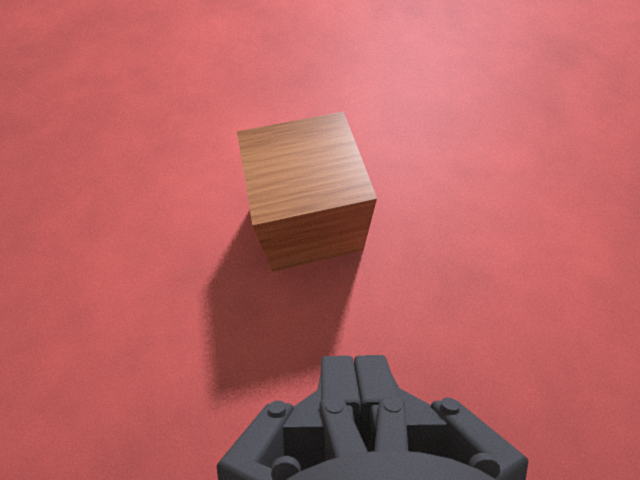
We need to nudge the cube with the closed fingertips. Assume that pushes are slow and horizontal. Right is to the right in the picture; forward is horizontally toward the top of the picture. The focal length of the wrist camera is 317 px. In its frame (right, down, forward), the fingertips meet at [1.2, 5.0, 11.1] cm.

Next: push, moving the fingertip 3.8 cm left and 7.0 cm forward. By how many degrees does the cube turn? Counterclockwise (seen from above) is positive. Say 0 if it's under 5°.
-38

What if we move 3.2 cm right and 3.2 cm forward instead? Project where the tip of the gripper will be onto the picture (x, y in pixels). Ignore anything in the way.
[431, 294]

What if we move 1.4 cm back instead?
[355, 431]

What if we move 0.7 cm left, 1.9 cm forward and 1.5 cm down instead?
[331, 334]
